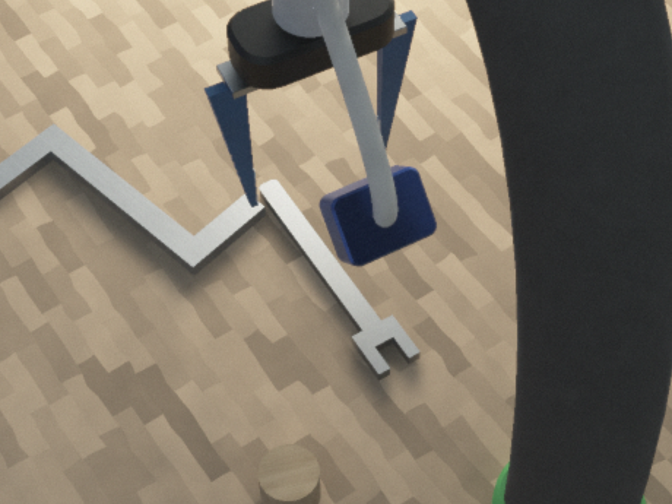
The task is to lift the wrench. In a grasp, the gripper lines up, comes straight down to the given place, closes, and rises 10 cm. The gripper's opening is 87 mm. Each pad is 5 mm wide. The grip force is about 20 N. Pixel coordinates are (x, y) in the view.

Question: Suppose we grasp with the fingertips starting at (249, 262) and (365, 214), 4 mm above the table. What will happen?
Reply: It's held firmly, and lifts cleanly.
